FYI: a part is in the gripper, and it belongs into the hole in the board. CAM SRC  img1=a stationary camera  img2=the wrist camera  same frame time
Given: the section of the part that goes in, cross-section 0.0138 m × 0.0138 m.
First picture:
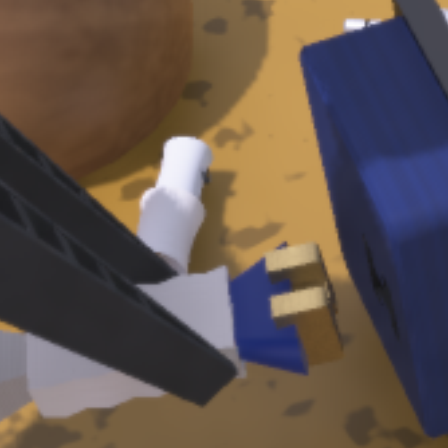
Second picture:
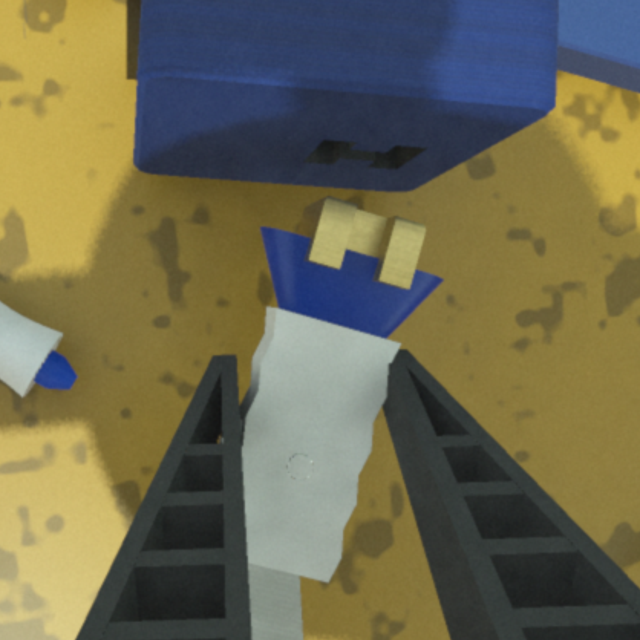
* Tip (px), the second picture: [363, 214]
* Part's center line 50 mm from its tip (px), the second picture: [263, 569]
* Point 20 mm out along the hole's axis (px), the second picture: [356, 299]
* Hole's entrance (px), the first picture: [381, 289]
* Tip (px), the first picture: [331, 300]
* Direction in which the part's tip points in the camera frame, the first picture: [0.98, -0.22, 0.03]
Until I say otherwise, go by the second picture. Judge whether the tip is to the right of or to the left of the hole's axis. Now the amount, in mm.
Right, 0.5 mm
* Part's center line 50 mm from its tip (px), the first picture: [25, 366]
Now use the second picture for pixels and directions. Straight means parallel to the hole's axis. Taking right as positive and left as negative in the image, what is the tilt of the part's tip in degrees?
13°
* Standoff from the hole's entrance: 8.4 mm
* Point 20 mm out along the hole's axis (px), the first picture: [264, 329]
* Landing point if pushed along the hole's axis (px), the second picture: [365, 152]
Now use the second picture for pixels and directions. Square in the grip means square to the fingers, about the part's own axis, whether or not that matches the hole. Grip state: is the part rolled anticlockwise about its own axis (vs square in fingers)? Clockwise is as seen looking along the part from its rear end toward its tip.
No
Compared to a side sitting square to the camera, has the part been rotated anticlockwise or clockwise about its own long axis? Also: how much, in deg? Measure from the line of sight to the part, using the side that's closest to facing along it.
Clockwise, 14°
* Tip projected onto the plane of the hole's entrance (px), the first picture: [380, 283]
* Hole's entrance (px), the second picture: [362, 155]
